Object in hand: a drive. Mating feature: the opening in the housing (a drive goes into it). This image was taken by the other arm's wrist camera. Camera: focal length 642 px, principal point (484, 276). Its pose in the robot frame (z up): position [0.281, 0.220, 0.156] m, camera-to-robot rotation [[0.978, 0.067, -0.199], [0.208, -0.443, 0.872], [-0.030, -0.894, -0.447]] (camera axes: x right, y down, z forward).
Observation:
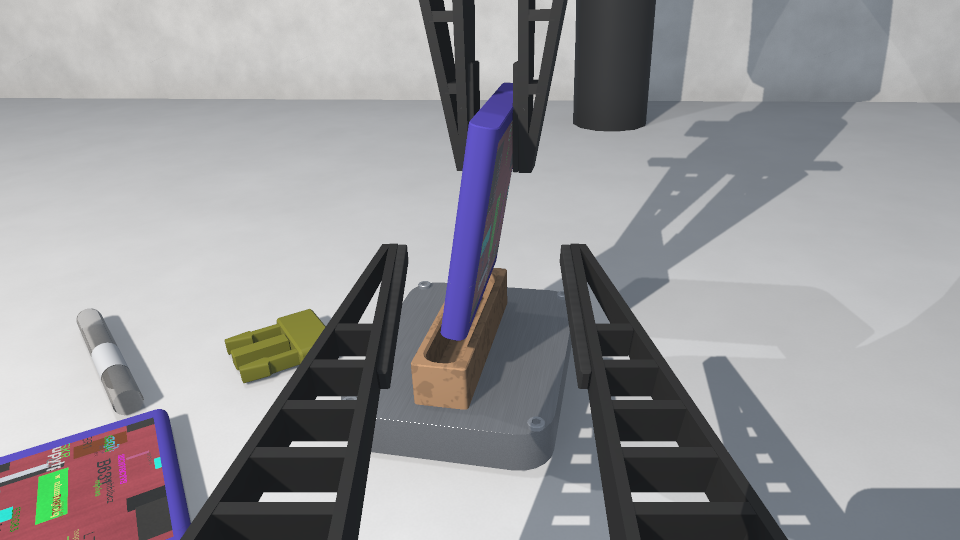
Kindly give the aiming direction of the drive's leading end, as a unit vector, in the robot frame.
[-0.18, -0.01, -0.98]

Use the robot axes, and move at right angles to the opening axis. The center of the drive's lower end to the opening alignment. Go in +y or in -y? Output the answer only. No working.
+y

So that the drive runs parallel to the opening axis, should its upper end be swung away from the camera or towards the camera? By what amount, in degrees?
2° away

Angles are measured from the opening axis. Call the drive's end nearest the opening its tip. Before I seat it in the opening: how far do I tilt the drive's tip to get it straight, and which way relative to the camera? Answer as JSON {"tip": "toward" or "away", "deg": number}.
{"tip": "toward", "deg": 2}

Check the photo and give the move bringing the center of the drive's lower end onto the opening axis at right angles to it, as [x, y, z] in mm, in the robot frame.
[-3.5, 1.9, 0.0]

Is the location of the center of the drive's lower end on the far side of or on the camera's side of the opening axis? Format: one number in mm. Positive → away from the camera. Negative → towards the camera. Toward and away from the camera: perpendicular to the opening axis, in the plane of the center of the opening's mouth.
-2.7

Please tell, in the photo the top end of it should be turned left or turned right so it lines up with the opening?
left

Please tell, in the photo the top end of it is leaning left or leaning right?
right

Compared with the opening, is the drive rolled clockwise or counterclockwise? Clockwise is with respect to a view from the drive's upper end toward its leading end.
counterclockwise

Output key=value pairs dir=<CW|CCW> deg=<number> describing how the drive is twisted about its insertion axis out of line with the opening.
dir=CCW deg=2

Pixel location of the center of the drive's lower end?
(471, 292)

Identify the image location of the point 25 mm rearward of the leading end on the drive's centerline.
(480, 233)

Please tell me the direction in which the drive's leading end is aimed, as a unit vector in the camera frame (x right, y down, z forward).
[-0.14, 0.87, 0.47]

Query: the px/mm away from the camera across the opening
1.3

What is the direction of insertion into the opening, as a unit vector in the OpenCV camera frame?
[0.03, 0.89, 0.45]

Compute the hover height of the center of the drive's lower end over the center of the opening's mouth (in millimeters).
8.9

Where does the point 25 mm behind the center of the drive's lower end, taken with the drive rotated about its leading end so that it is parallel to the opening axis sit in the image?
(468, 231)

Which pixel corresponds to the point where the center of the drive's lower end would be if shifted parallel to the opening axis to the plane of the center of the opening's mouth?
(472, 313)

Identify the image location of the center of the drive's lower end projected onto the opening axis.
(463, 289)

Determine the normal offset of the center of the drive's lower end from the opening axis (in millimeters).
3.9
